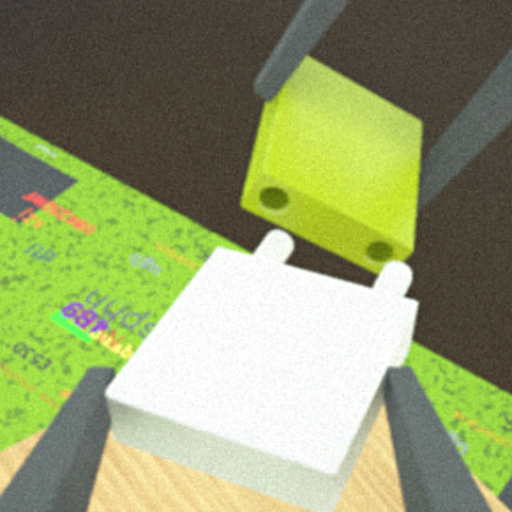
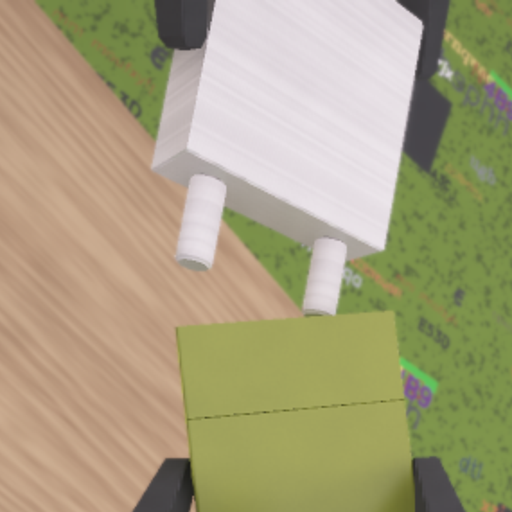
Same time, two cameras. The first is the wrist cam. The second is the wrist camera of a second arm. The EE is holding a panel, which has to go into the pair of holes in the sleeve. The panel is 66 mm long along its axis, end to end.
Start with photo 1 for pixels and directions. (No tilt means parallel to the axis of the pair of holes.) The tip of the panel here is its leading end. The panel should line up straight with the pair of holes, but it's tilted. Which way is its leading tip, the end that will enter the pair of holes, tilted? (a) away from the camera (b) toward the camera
a
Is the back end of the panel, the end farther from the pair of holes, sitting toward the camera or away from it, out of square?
Toward the camera
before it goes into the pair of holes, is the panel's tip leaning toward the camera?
no
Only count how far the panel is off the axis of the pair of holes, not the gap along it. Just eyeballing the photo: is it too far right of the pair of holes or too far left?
It's too far right.
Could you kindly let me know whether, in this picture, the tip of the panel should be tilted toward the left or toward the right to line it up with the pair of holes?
The tip should be tilted toward the left.
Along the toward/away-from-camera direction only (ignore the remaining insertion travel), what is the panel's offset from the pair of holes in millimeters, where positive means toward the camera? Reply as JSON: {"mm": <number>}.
{"mm": -2}
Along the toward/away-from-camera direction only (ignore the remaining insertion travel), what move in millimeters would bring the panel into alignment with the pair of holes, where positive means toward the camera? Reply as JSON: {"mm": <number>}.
{"mm": 2}
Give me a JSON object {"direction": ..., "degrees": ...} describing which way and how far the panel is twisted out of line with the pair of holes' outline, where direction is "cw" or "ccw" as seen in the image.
{"direction": "ccw", "degrees": 29}
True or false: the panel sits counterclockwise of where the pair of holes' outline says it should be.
True.
